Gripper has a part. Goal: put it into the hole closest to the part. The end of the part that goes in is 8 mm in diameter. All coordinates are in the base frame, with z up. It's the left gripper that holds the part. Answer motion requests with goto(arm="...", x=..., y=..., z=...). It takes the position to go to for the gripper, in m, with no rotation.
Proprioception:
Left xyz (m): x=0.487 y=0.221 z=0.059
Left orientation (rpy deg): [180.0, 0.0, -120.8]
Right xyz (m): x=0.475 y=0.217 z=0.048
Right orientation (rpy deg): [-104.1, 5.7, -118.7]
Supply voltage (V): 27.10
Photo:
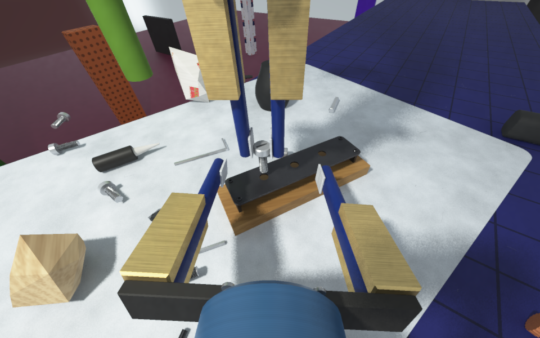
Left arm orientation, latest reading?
[180.0, 0.0, -120.8]
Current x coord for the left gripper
0.487 m
